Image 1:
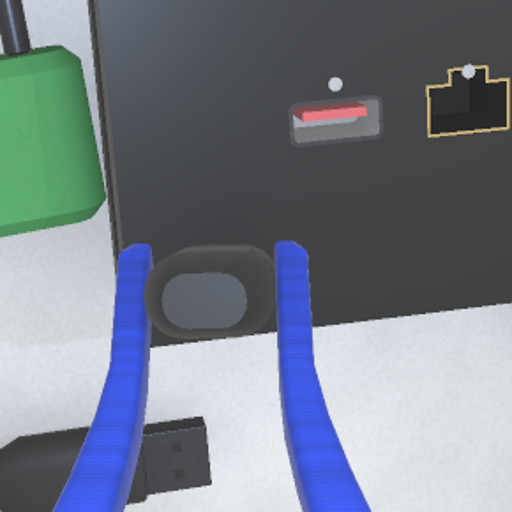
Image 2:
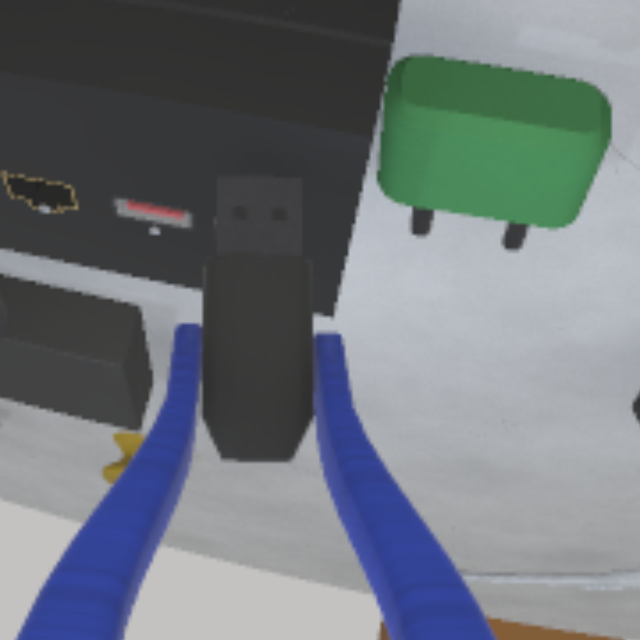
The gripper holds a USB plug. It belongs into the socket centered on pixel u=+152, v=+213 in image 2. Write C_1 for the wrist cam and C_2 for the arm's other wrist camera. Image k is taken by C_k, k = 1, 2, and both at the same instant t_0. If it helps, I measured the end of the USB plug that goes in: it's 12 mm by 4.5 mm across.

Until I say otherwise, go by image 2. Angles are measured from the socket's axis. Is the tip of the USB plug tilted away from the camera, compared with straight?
No
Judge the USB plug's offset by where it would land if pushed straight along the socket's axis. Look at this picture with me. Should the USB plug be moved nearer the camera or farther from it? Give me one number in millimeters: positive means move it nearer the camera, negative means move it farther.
-23.3 mm
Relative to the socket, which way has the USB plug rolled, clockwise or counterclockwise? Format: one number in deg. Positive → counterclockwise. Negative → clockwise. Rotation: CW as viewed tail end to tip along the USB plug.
-3
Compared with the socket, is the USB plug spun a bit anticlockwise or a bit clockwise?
clockwise
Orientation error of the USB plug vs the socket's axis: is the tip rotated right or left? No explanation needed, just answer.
left
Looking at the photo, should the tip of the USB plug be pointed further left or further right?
It should be pointed further right.
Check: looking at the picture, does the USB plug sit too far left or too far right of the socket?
Too far right
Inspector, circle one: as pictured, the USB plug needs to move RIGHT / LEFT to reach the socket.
Left
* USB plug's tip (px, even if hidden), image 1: (227, 274)
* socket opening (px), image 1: (336, 121)
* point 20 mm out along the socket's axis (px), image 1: (376, 145)
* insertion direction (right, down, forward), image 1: [-0.15, -0.24, 0.96]
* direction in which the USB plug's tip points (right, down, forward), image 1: [0.08, -0.03, 1.00]
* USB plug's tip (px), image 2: (259, 180)
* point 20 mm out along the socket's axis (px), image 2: (119, 320)
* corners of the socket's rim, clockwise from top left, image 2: (114, 197), (189, 212), (190, 228), (117, 214)
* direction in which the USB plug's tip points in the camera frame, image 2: [0.00, -0.97, 0.25]
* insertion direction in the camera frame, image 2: [0.20, -0.86, 0.47]
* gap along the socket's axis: 0.29 cm
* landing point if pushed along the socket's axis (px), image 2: (263, 163)
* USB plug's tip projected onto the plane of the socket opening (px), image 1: (224, 268)
